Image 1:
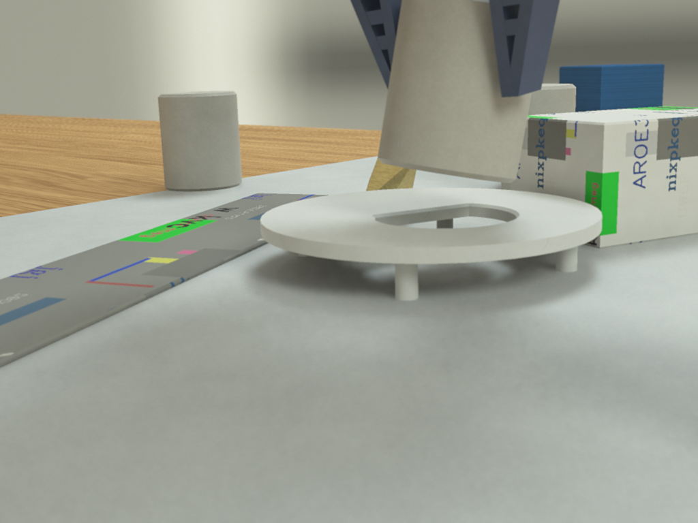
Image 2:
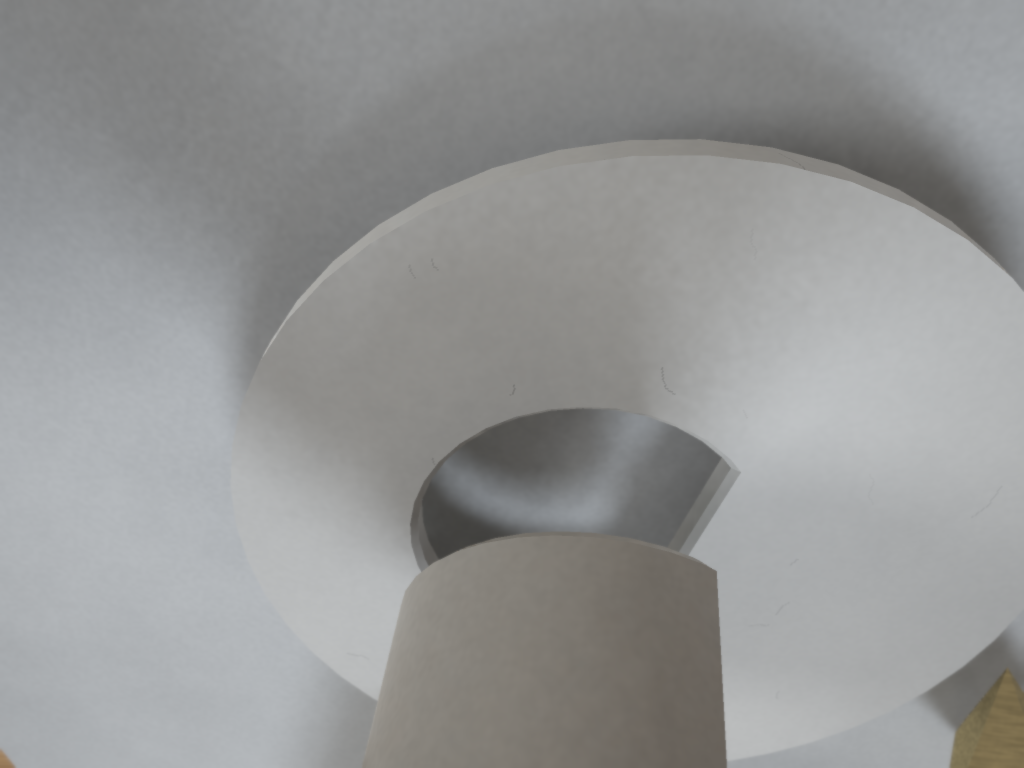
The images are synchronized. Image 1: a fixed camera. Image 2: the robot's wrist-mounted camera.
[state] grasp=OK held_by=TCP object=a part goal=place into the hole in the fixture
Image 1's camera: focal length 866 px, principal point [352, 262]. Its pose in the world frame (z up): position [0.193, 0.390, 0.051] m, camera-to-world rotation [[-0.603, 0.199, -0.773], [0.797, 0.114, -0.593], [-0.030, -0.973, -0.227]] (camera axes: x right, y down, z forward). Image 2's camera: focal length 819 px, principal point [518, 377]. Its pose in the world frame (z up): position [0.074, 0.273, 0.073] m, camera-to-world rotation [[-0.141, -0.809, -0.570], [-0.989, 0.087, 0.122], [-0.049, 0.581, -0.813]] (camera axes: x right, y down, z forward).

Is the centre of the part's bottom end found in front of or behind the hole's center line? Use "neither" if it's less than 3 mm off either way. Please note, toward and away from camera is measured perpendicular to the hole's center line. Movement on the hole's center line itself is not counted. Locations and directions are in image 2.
neither

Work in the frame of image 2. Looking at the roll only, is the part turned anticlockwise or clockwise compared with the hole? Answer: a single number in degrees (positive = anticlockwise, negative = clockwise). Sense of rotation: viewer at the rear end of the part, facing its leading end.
+17

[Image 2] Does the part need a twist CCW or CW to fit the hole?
It needs a 17° twist CW.

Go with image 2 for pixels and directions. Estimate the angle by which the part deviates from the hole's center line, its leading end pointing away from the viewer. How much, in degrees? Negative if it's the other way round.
-10
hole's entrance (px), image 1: [445, 214]
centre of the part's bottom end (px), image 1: [444, 172]
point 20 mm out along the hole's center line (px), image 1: [444, 134]
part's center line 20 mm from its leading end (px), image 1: [458, 91]
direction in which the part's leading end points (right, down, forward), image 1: [-0.15, 0.98, 0.15]
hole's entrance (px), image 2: [583, 545]
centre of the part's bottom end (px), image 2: [585, 628]
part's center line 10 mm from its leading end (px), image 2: [577, 736]
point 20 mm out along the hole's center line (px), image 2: [587, 720]
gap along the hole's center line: 10.6 mm
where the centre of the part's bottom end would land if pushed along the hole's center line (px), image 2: [583, 545]
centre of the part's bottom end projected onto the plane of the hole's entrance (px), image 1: [445, 214]

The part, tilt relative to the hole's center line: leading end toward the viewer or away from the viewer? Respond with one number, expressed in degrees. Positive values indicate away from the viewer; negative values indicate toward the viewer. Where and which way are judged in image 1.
-6

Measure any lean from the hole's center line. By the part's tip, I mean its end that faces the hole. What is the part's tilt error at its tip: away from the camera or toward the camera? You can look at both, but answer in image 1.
The tip is off by 6° toward the camera.
